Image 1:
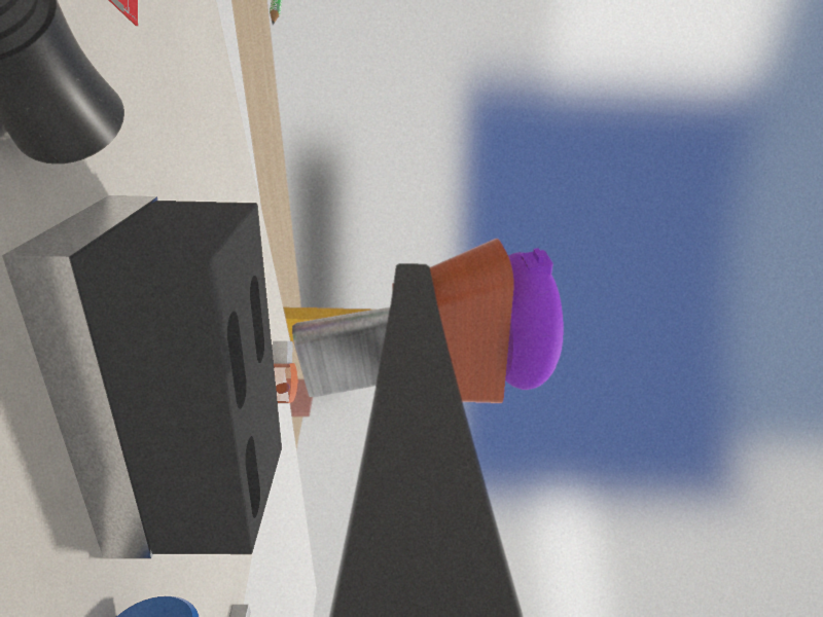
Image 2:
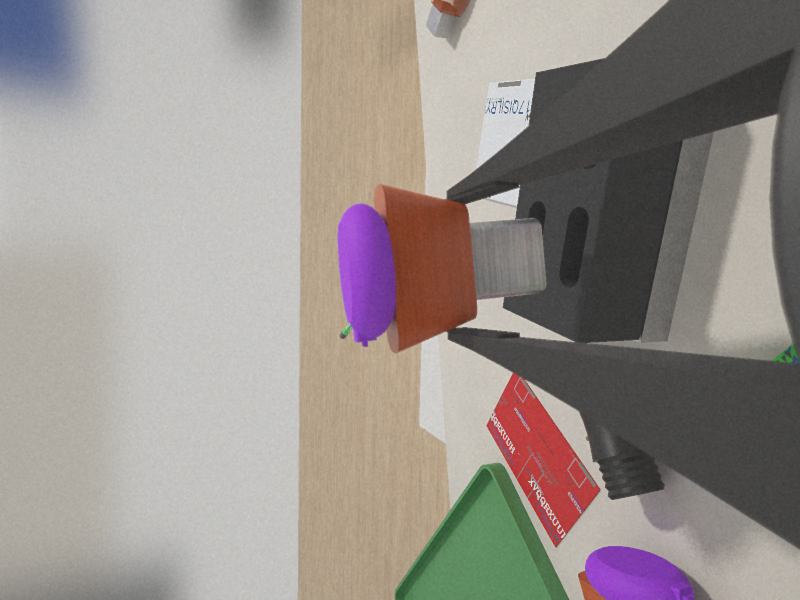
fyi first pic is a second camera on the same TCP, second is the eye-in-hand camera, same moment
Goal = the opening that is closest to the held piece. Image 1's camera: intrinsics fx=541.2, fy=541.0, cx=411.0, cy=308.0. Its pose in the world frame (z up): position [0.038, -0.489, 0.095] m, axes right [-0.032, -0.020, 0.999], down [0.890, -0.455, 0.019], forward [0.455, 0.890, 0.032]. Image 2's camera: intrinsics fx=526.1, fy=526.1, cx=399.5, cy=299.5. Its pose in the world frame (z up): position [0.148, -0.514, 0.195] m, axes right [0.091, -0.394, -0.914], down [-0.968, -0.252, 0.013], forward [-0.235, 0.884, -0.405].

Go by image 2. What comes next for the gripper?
Swing the held piece's back end 6 degrees toward the top of the picture and 10 degrees to the near side, pivoting on its leading end. Turn it 14 degrees clockwise, as seen from its back end. Shift the held piece 3.3 mm toward the top of the picture and 3.8 mm to the far side. Then push it straight in.
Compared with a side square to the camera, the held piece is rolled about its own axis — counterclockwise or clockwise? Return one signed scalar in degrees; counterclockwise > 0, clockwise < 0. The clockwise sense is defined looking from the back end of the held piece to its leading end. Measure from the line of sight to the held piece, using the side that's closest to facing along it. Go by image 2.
1
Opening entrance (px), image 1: (237, 361)
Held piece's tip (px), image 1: (301, 362)
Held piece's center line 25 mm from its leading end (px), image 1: (387, 347)
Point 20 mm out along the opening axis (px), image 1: (305, 362)
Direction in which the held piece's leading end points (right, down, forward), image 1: [-0.98, 0.17, -0.11]
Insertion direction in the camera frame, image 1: [-1.00, -0.02, -0.03]
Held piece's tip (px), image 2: (539, 255)
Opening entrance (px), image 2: (573, 247)
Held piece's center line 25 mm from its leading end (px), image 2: (476, 261)
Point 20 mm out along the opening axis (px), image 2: (532, 246)
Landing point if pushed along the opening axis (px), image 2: (579, 256)
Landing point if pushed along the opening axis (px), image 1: (232, 361)
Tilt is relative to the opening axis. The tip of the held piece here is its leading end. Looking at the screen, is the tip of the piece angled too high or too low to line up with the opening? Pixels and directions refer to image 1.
Too low
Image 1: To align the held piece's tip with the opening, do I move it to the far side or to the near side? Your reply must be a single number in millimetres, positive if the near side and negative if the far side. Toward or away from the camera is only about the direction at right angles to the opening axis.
-5.1
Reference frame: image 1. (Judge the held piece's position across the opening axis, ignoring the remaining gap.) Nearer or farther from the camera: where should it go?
farther
